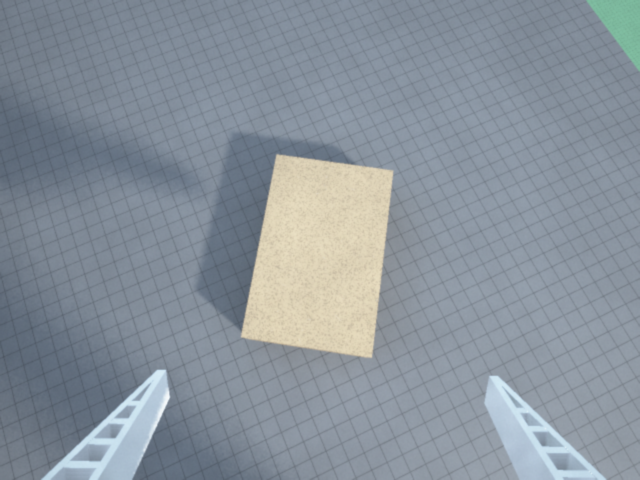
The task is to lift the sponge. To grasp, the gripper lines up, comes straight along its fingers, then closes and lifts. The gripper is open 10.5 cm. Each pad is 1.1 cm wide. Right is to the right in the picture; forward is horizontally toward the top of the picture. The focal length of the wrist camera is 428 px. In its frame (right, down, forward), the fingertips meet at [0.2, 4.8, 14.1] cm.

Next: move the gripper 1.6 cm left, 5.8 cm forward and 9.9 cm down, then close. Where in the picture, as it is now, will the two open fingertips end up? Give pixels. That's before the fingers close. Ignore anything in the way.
[206, 269] and [385, 272]

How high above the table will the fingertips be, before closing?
1.7 cm

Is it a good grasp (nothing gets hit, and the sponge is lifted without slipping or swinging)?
Yes.
